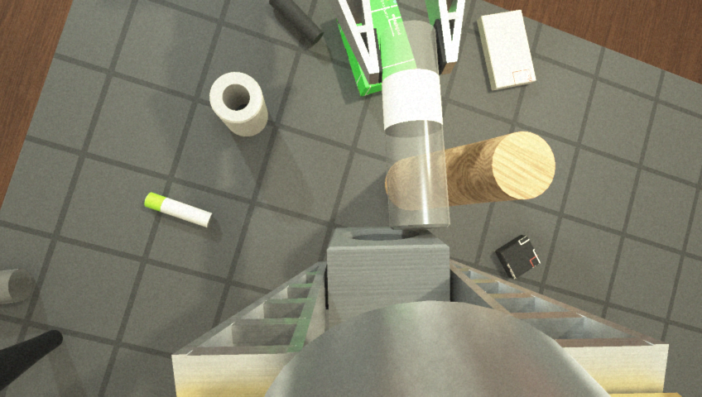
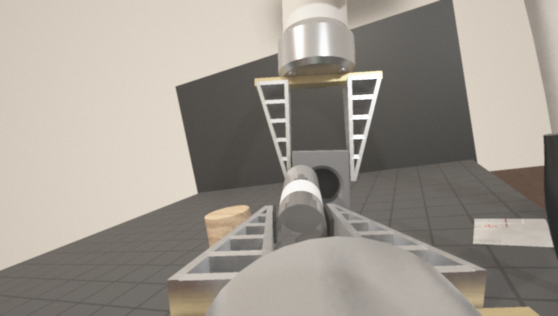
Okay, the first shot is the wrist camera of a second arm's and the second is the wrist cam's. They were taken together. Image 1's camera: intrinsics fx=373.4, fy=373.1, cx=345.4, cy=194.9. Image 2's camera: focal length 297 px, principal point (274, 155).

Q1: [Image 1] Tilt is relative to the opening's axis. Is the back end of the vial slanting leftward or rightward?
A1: It slants leftward.

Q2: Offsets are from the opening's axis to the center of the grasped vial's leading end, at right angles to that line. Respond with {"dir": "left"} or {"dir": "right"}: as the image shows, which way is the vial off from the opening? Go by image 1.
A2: {"dir": "right"}

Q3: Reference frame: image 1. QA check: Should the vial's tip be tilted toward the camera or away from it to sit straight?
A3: The tip should be tilted 10° away from the camera.

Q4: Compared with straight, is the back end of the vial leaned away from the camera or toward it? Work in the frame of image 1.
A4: Away from the camera

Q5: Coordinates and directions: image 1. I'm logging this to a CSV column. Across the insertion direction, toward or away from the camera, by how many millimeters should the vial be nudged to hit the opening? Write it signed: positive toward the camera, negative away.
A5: -2.9

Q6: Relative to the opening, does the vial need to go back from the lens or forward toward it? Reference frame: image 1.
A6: Back from the lens, 2.9 mm.
